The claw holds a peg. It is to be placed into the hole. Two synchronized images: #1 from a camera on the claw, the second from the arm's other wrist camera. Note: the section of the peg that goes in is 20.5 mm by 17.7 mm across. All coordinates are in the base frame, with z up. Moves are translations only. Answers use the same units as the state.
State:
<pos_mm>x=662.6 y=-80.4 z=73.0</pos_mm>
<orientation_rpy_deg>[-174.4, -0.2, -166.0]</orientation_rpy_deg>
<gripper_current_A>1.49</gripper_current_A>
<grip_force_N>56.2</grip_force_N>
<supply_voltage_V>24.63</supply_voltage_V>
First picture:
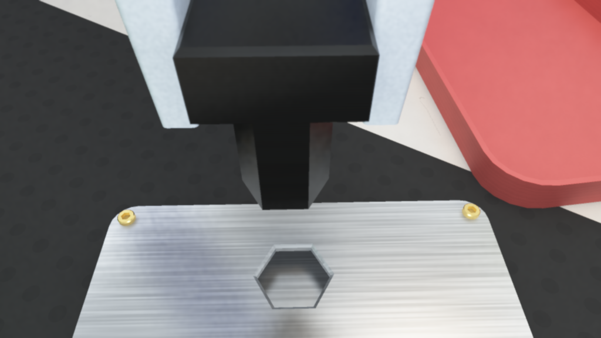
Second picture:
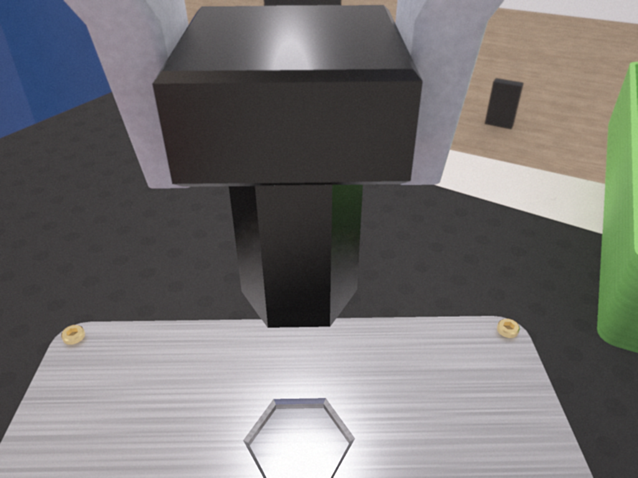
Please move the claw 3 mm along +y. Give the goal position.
x=662.6 y=-77.4 z=73.0
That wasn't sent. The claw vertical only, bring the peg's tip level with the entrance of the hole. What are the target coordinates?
x=662.6 y=-80.4 z=27.1
